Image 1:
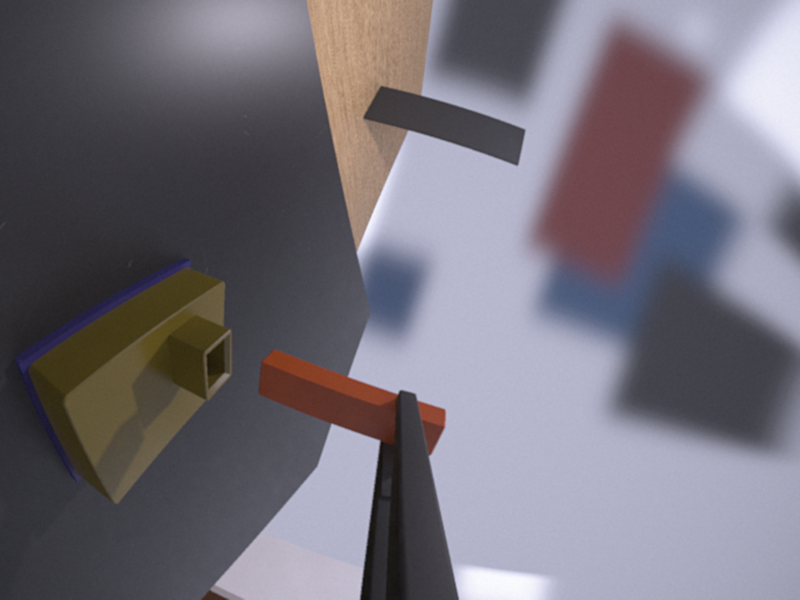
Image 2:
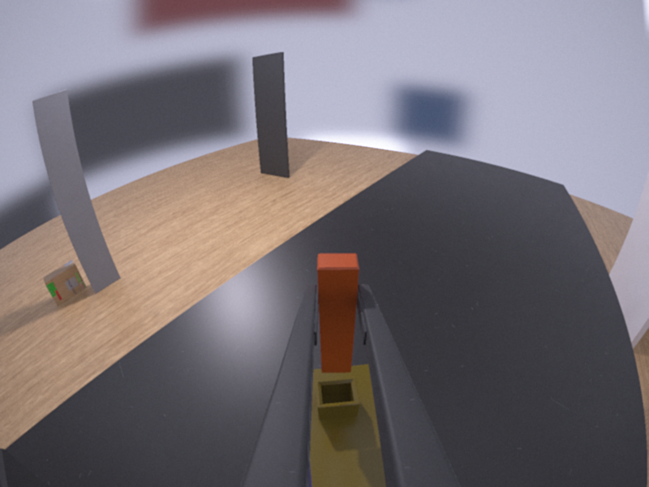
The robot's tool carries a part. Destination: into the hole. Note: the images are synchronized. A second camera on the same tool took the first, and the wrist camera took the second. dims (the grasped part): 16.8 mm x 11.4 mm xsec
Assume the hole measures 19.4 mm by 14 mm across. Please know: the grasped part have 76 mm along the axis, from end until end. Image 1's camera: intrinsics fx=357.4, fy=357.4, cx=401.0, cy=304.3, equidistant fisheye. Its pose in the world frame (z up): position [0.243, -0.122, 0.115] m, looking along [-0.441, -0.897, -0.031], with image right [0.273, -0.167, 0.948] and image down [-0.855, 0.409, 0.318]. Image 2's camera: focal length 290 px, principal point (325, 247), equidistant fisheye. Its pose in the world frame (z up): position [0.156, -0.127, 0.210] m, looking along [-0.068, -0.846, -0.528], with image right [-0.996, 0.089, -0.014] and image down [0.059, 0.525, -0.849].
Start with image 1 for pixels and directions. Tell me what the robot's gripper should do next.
Turn the part 5° counterclockwise, as seen from its rear end. Move the part 5.7 mm down in the image and 5.5 mm towards the camera. Then slide it straight in.
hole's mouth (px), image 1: (219, 365)
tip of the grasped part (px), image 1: (265, 371)
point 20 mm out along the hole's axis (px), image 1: (260, 384)
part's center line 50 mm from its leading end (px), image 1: (378, 414)
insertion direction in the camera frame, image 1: [-0.95, -0.32, 0.03]
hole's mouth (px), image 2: (337, 391)
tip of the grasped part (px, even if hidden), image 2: (336, 365)
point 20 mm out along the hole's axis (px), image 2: (337, 375)
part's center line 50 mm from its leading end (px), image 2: (337, 305)
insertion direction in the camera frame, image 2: [0.01, 0.85, 0.53]
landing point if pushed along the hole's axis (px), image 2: (335, 381)
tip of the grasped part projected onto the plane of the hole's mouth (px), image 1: (228, 355)

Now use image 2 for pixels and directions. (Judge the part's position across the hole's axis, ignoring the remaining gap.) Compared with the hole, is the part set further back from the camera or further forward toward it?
Further back
